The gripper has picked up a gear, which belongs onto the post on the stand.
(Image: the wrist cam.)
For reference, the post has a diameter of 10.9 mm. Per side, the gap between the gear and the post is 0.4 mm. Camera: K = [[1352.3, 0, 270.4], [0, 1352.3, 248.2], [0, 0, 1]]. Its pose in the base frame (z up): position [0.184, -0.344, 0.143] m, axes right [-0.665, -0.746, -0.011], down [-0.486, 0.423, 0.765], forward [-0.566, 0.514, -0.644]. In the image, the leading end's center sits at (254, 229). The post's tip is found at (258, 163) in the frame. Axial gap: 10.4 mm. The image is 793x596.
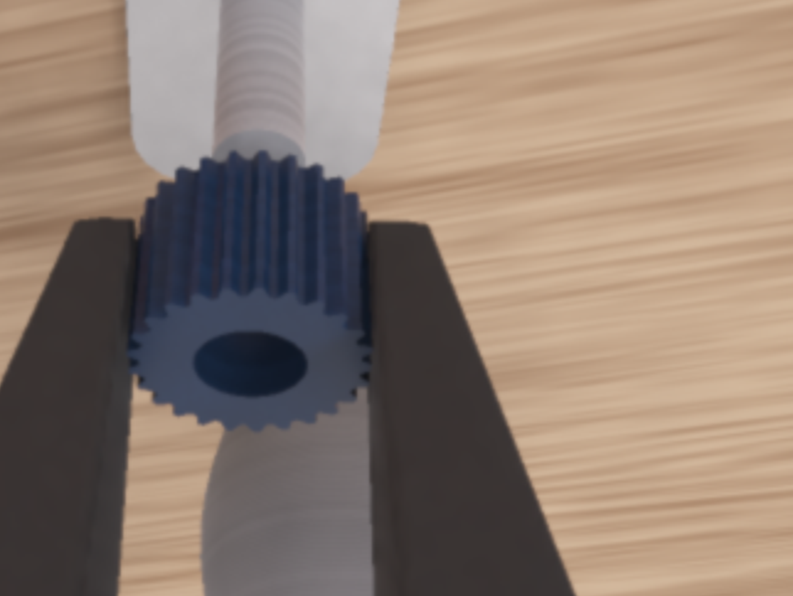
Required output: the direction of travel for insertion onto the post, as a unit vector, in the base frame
[0.00, 0.00, -1.00]
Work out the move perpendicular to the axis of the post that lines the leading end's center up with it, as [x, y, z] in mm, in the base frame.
[-0.3, -0.1, 0.0]
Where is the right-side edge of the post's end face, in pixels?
(305, 164)
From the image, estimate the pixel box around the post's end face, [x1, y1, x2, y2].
[211, 129, 305, 194]
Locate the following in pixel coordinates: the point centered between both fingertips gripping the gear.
(252, 247)
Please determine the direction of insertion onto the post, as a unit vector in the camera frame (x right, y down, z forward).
[0.01, -0.76, 0.64]
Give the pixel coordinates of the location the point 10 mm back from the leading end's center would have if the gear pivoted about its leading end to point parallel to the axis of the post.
(252, 300)
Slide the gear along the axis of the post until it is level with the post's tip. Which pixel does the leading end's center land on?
(256, 162)
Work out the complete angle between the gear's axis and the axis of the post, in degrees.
0
